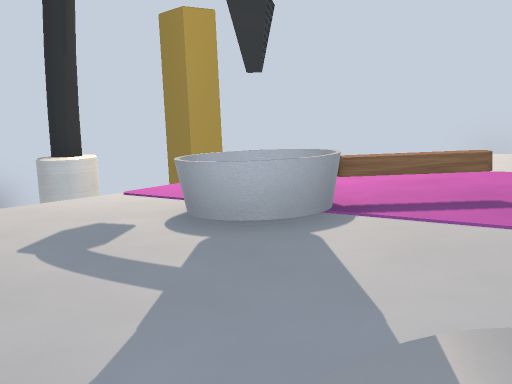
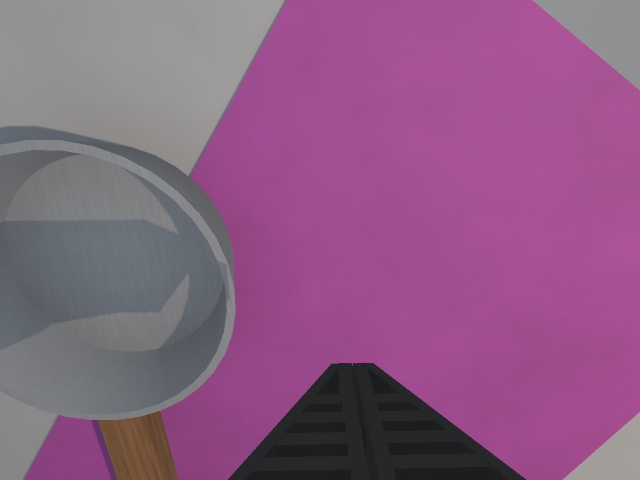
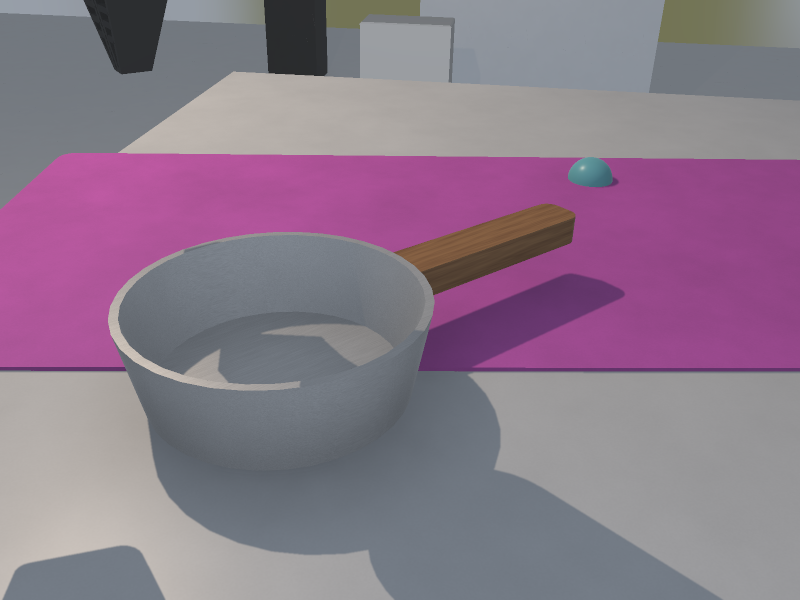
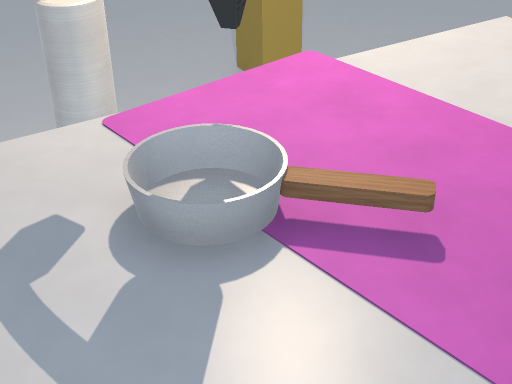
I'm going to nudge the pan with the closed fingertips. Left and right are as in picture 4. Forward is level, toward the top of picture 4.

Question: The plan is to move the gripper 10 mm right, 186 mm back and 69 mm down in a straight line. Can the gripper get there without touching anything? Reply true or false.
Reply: true
